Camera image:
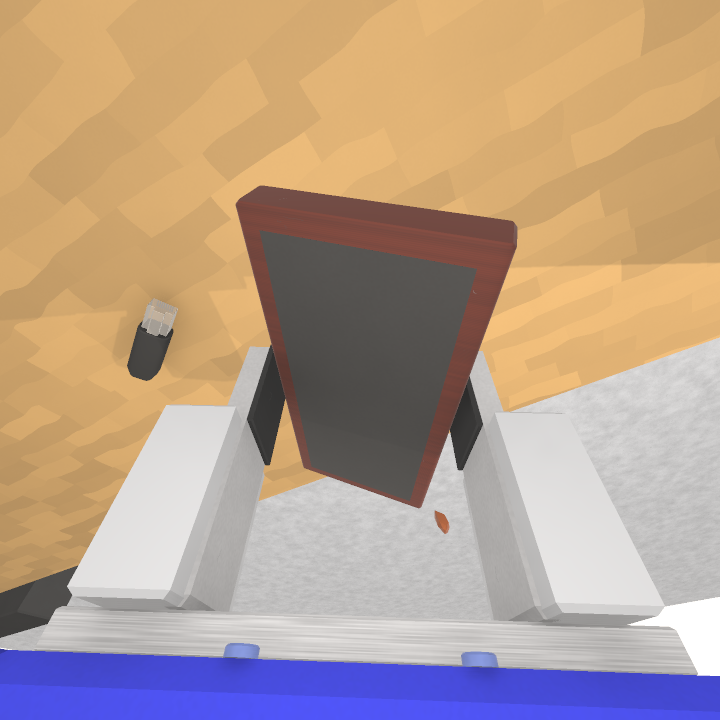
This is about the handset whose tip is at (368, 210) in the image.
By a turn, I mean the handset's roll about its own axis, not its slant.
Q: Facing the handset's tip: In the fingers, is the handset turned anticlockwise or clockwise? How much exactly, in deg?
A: Clockwise, 18 deg
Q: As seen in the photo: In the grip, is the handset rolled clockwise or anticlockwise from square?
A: Clockwise
